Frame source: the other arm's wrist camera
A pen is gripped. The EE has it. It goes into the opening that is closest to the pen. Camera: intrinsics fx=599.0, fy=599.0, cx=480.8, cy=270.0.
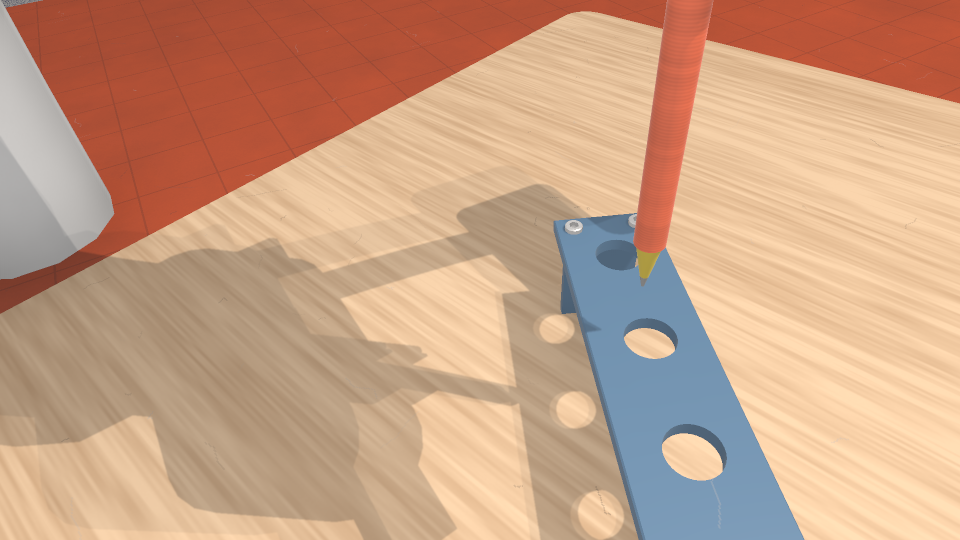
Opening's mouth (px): (650,337)
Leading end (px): (642,285)
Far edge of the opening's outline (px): (654,319)
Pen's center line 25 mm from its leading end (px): (656,203)
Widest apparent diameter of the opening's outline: 55 px
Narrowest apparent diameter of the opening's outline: 39 px
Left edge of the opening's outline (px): (623,332)
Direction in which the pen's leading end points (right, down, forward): [0.07, 0.72, 0.69]
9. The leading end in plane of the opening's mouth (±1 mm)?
No
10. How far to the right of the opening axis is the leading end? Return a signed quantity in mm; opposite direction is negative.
-4.5
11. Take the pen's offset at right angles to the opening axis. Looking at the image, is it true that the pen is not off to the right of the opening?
Yes
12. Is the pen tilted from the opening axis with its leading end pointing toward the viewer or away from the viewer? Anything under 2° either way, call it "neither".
neither
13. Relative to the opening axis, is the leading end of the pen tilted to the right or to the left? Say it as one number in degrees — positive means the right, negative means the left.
+1
